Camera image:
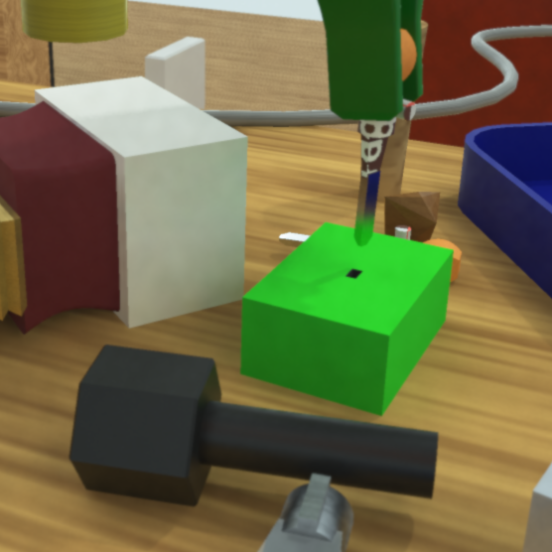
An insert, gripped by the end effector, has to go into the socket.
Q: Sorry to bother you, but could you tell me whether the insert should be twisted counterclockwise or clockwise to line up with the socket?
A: Counterclockwise
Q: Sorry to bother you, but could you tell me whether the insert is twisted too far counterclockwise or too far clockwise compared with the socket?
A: Clockwise
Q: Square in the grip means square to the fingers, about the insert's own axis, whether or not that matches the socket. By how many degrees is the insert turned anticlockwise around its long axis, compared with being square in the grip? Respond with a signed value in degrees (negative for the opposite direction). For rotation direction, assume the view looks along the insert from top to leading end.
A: -19.9
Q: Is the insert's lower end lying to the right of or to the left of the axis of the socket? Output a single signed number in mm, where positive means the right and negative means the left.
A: 1
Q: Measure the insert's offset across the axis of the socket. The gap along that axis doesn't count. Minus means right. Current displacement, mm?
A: -1 mm
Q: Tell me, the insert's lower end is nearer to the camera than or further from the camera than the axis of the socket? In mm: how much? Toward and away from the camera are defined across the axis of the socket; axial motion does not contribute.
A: 4 mm further
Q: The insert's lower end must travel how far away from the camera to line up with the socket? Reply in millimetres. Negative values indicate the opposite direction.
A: -4
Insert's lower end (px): [362, 245]
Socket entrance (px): [354, 273]
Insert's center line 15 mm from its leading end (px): [369, 181]
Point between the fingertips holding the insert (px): [377, 111]
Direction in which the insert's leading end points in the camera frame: [-0.06, 0.92, 0.39]
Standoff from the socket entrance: 5 mm
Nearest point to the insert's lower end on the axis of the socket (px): [355, 251]
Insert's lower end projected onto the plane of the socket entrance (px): [360, 266]
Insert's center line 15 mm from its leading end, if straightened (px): [367, 181]
